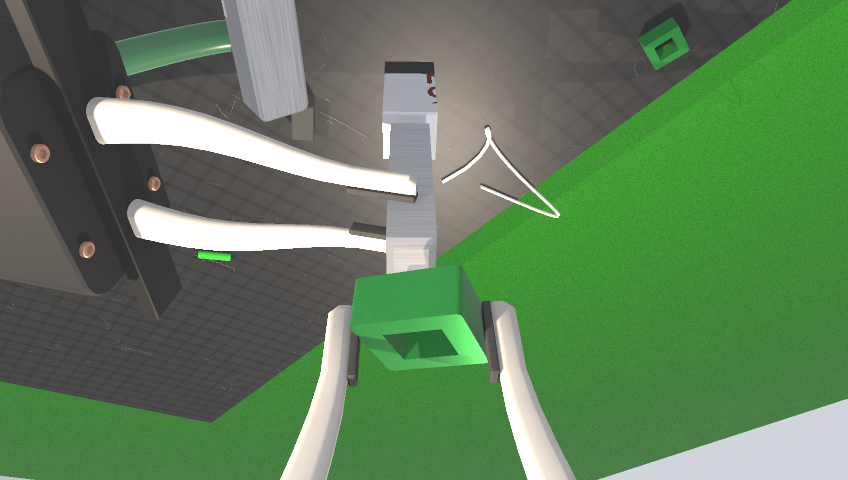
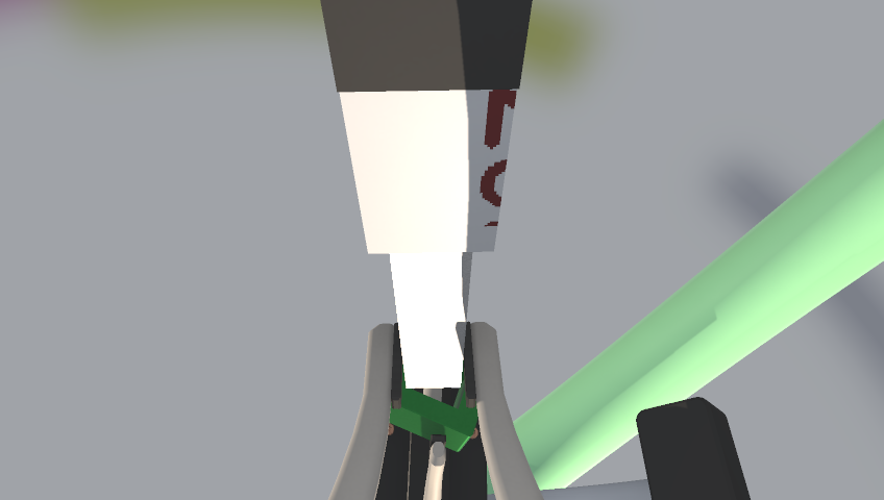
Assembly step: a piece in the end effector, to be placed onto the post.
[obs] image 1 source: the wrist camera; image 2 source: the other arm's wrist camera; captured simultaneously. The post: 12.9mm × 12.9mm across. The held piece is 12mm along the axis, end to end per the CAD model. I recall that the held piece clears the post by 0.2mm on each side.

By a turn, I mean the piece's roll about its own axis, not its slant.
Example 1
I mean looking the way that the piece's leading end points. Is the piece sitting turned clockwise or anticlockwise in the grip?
anticlockwise

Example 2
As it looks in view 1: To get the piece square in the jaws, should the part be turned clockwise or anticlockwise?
clockwise

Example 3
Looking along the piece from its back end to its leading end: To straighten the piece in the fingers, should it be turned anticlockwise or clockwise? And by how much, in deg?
18° clockwise

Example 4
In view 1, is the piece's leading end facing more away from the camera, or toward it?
away

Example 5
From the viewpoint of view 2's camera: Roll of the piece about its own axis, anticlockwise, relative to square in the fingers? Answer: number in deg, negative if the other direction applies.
-18
